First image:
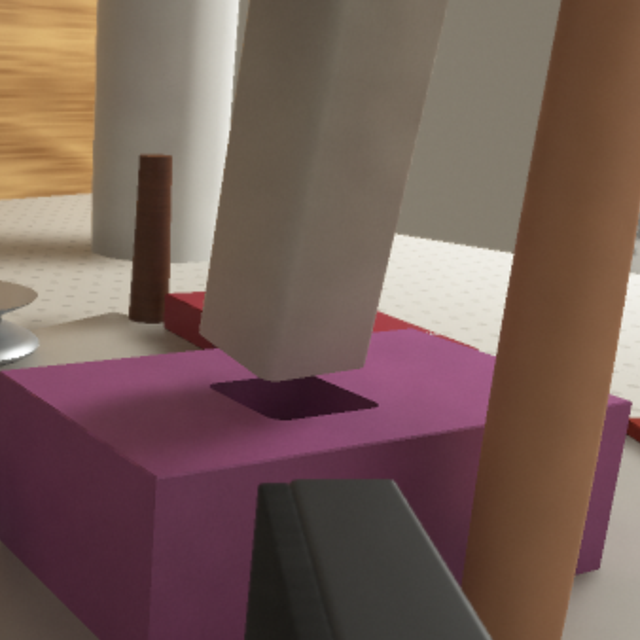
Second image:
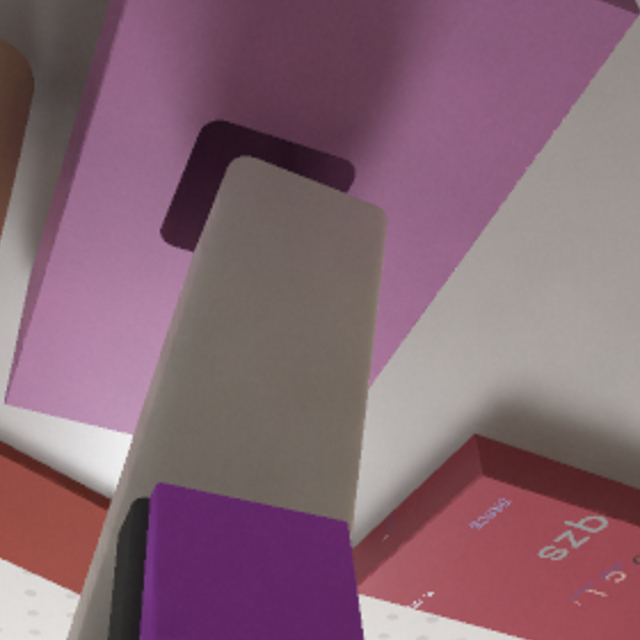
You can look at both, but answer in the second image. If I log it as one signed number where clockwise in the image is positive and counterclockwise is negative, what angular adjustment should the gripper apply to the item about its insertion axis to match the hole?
2°
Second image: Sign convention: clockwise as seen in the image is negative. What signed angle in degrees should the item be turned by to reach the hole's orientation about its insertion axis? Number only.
-2
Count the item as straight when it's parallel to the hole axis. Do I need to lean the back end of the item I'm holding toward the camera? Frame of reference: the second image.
No.
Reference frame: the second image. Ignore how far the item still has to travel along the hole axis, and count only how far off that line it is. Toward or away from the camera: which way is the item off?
Away from the camera
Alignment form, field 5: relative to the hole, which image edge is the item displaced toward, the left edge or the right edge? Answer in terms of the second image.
Right edge
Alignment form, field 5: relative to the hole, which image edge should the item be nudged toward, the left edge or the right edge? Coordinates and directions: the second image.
Left edge
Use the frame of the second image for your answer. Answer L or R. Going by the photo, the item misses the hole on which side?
R
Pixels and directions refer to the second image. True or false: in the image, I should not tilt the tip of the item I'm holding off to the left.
False
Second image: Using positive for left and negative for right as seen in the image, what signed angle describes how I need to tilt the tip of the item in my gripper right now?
9°
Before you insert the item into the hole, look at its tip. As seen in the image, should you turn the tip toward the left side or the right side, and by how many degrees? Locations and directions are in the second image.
The left side, 9 degrees
